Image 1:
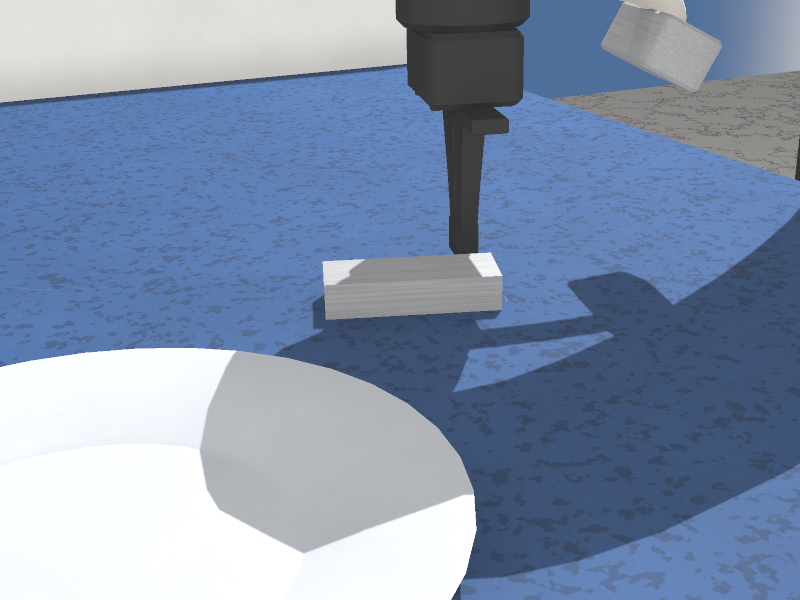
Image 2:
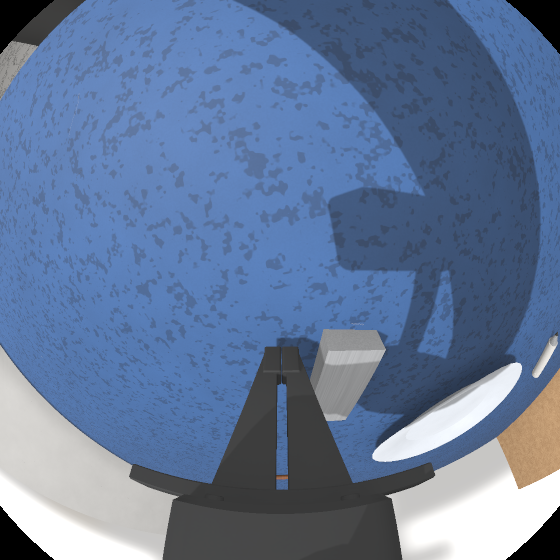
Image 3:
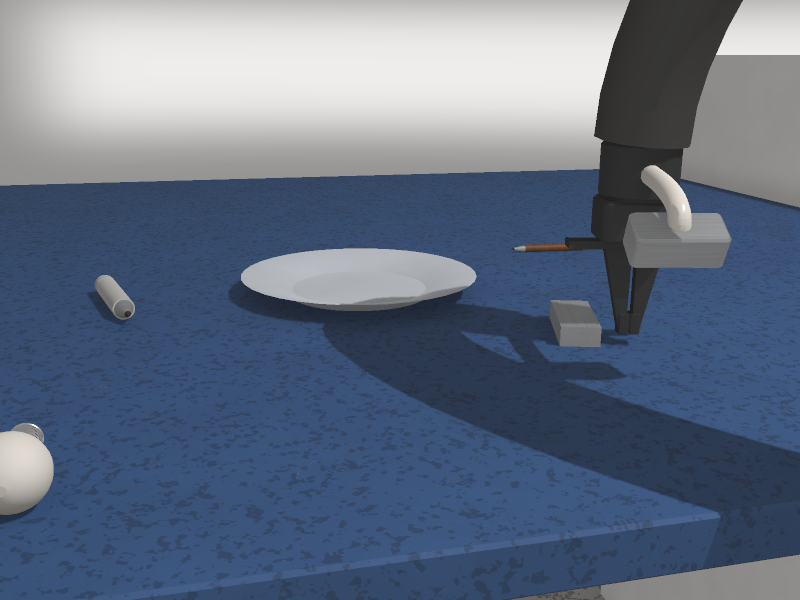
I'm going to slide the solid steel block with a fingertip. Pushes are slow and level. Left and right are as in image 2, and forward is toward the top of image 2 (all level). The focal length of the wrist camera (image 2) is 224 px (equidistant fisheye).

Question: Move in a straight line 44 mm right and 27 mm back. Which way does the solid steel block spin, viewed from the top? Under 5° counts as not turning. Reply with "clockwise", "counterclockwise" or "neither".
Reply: clockwise

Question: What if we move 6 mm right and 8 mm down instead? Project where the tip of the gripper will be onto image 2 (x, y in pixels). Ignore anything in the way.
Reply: [292, 342]

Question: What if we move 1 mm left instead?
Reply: [279, 353]
